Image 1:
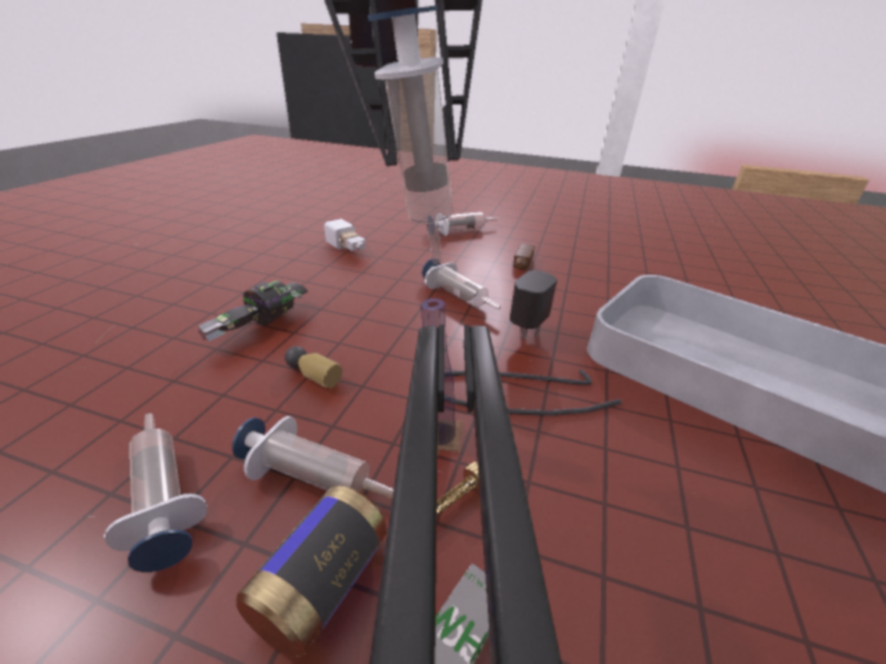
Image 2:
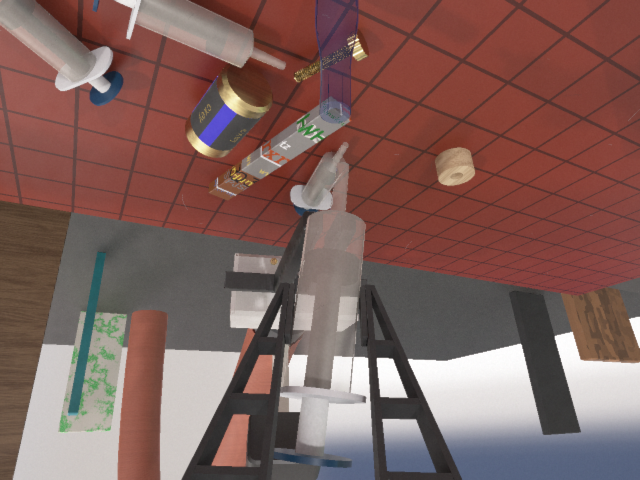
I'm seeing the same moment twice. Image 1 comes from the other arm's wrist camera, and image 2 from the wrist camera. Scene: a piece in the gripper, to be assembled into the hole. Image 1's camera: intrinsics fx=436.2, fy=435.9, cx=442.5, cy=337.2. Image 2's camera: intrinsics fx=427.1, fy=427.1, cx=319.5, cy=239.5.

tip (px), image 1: (437, 261)
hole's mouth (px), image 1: (432, 304)
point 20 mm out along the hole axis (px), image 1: (430, 264)
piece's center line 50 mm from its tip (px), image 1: (420, 141)
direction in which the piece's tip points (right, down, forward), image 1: [0.12, 0.79, 0.60]
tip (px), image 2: (343, 165)
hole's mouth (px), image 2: (335, 113)
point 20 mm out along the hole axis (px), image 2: (334, 159)
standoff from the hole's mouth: 21.6 mm
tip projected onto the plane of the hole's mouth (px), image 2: (343, 116)
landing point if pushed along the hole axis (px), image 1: (439, 304)
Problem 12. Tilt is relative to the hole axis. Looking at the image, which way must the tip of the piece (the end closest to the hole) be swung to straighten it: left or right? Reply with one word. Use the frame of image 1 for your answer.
left
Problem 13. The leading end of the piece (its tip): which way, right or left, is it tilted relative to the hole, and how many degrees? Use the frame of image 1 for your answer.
Right, 5°
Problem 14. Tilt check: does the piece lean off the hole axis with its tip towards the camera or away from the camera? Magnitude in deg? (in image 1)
away, 3°
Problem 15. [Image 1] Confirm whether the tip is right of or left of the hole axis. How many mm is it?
right, 3.1 mm
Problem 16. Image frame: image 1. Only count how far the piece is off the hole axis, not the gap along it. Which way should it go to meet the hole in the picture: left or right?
Left
